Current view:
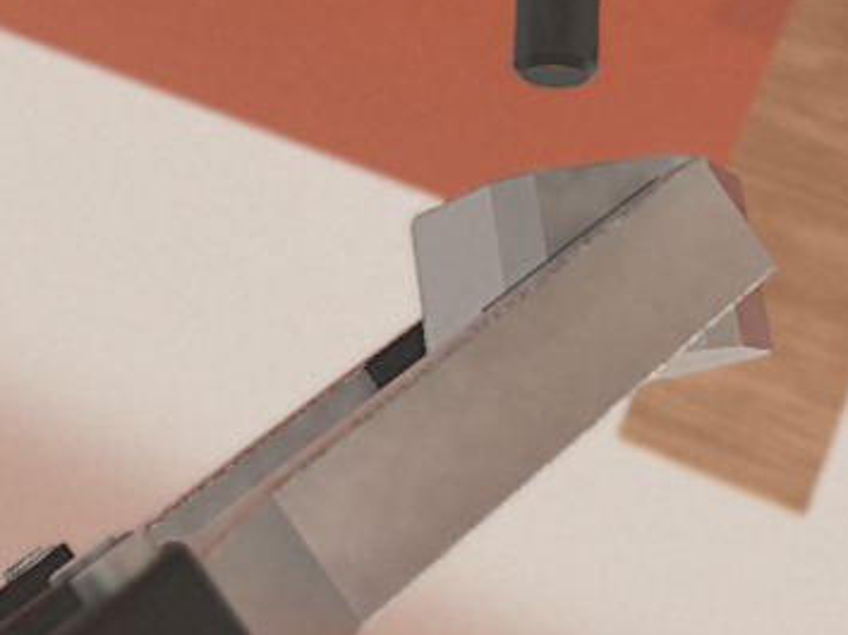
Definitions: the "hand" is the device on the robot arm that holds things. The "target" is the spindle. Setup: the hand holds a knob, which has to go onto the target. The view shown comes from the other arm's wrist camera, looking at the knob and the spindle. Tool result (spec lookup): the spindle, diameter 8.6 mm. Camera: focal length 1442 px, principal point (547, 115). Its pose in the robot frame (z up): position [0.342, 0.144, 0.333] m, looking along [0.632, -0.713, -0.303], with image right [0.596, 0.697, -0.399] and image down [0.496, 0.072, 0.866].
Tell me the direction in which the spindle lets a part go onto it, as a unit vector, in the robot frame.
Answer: [-0.25, -0.27, -0.93]

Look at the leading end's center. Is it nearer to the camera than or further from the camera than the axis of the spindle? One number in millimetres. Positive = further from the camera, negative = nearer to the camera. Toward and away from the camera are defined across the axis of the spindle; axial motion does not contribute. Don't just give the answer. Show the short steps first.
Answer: Leading end at (575, 199), spindle at (555, 77)
Gap along the axis ≈ 12.9 mm
Pushed straight on, it lands at (579, 69)
Its miss has a component of 8.3 px nearer to the camera
Scale that way ≈ 3.54 px/mm
Offset = 8.3 / 3.54 = 2.3 mm
=> -2.3

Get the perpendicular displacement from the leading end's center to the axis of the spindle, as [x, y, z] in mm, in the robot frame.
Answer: [0.4, -3.2, 0.8]

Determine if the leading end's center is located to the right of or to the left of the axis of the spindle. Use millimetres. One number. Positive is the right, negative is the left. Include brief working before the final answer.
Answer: Leading end at (575, 199), spindle at (555, 77)
Gap along the axis ≈ 12.9 mm
Pushed straight on, it lands at (579, 69)
Its miss has a component of 24.0 px to the right
Scale that way ≈ 10.3 px/mm
Offset = 24.0 / 10.3 = 2.3 mm
=> 2.3

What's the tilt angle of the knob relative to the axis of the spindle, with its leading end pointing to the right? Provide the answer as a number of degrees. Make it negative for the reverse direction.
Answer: -11

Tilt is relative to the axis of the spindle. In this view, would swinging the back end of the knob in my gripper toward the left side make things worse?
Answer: No

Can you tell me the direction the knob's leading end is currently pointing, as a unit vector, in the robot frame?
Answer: [-0.41, -0.36, -0.84]

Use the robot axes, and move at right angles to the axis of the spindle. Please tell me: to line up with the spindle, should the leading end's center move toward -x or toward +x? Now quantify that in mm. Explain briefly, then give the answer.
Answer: Move to the right ≈ -2.3 mm, along [0.60, 0.71, -0.37]
Move further from the camera ≈ 2.3 mm, along [0.76, -0.65, -0.01]
x: -2.3 × 0.6 + 2.3 × 0.76 = 0.4 mm
=> +x, 0.4 mm

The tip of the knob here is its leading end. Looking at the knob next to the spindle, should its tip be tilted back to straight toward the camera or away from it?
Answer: Its tip should be tilted back away from the camera.
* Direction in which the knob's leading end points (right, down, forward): [-0.16, -0.95, 0.25]
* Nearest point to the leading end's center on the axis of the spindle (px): (550, 204)
